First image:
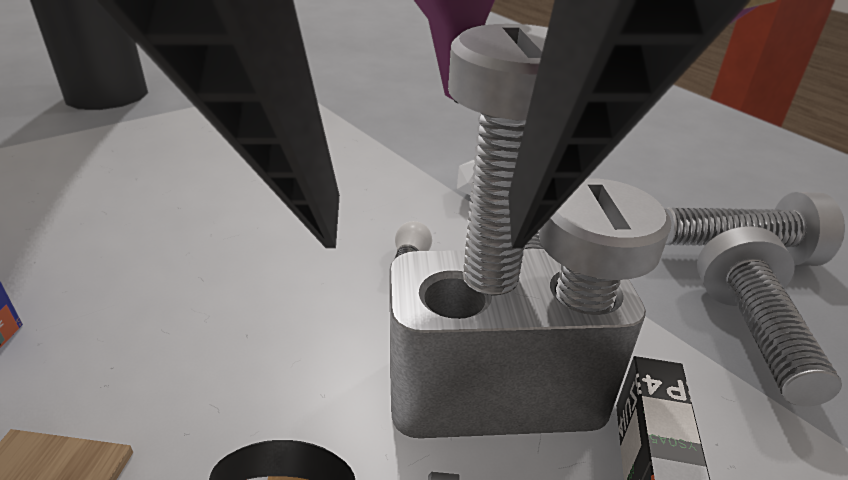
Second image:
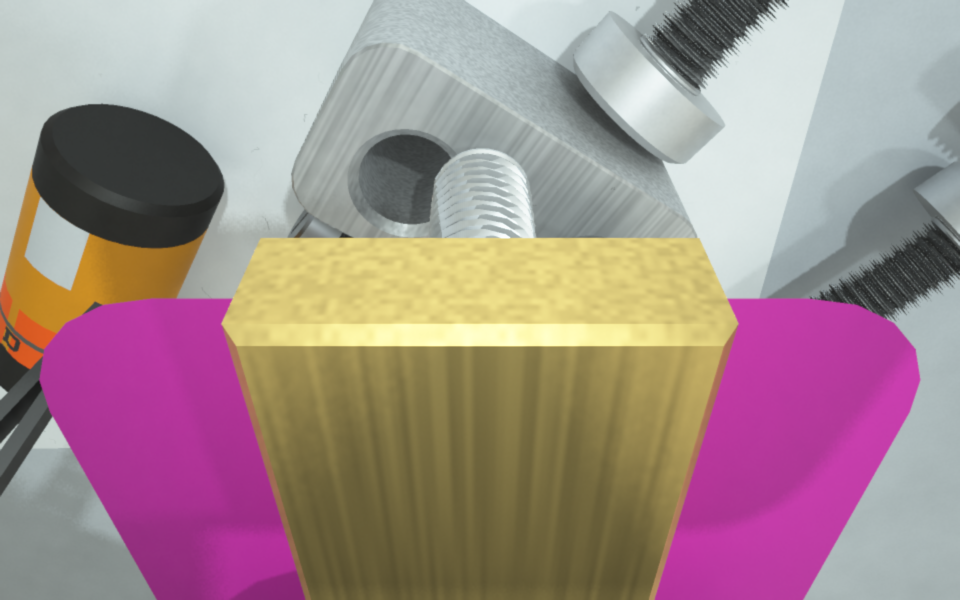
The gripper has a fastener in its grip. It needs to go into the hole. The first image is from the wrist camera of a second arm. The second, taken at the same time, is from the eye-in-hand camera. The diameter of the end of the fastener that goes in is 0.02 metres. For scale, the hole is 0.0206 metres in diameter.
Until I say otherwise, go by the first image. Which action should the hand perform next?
Shift the fastener 11.3 mm left and 9.9 mm to the near side. Then push it straight in.
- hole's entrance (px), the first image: x=455, y=293
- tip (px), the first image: x=490, y=277
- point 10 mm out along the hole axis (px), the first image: x=457, y=269
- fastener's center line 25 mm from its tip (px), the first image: x=498, y=218
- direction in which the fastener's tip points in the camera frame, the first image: [-0.04, 0.81, 0.59]
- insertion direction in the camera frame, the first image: [-0.03, 0.81, 0.58]
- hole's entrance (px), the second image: x=408, y=186
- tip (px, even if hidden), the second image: x=481, y=190
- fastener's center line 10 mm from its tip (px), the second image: x=482, y=216
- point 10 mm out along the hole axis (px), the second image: x=403, y=211
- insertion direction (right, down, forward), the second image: [0.00, -0.61, 0.79]
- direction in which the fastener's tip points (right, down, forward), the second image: [0.00, -0.62, 0.79]
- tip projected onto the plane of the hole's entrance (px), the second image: x=481, y=189
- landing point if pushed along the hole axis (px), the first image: x=490, y=278
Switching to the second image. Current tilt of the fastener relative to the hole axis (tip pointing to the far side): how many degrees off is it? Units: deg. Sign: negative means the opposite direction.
-1
